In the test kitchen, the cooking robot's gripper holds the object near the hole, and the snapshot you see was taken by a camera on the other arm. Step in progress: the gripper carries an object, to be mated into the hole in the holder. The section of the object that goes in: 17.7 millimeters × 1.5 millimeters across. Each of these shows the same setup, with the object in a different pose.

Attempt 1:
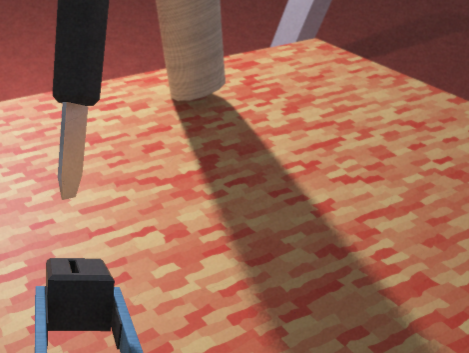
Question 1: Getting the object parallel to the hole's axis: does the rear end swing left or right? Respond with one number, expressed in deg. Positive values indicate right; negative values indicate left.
-2
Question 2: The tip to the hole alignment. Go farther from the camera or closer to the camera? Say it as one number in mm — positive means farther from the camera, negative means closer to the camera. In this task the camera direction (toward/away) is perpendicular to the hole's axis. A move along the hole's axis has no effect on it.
4.7
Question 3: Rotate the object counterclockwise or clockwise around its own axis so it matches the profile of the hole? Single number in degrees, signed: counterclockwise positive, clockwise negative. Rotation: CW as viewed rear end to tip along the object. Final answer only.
30
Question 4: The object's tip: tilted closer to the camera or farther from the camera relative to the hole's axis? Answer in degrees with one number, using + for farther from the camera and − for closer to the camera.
1
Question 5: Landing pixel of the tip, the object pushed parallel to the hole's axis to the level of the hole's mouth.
[66, 268]

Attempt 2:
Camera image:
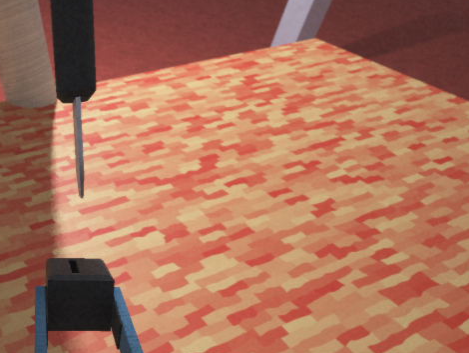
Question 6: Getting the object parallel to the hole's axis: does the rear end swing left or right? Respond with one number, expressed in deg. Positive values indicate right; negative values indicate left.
6
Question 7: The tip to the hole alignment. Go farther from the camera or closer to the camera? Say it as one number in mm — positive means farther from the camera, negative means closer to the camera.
9.0
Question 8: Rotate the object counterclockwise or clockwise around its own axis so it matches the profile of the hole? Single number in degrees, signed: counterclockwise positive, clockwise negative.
1
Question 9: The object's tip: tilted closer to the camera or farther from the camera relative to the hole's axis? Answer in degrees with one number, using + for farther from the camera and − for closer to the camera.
-1
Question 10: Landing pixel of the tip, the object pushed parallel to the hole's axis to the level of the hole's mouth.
[77, 272]

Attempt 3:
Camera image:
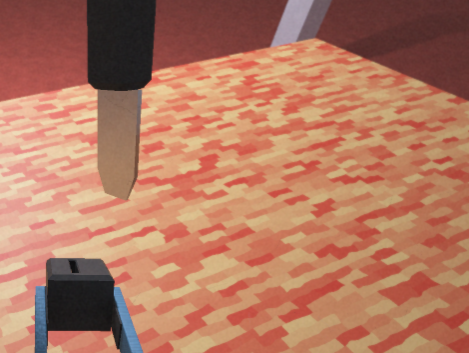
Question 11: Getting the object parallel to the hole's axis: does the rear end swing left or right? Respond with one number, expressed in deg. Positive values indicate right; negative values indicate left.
3
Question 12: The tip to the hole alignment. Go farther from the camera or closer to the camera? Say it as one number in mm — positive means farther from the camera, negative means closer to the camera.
21.3
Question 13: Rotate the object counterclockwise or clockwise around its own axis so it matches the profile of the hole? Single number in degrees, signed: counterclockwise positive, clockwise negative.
-31
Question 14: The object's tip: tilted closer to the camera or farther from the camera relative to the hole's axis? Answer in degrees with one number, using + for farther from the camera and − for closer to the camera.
12
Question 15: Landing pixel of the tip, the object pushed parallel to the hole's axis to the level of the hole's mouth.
[109, 284]

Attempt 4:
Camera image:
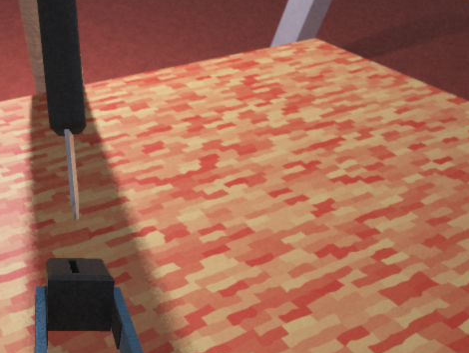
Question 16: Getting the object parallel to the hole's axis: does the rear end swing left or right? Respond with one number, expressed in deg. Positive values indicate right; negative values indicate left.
8
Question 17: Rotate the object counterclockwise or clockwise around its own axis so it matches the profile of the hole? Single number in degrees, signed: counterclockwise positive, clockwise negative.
10
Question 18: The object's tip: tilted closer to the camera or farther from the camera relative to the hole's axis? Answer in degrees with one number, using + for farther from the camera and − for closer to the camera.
-7
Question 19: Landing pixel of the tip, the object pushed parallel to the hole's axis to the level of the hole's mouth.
[74, 265]

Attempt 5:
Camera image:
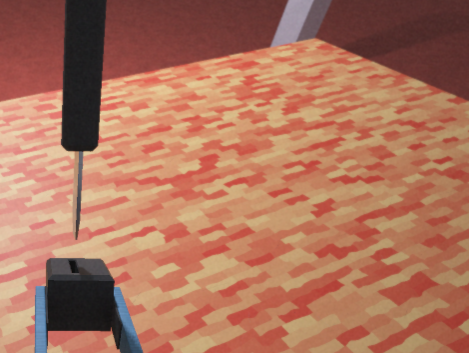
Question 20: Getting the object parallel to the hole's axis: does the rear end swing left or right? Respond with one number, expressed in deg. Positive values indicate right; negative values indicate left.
0
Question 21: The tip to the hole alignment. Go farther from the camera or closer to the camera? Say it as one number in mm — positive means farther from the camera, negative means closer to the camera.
0.0
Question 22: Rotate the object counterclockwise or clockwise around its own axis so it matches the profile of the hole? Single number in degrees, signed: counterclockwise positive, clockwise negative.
0
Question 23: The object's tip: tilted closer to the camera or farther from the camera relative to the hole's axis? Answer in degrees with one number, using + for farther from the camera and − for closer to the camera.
0
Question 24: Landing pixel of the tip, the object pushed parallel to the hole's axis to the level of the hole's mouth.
[73, 265]
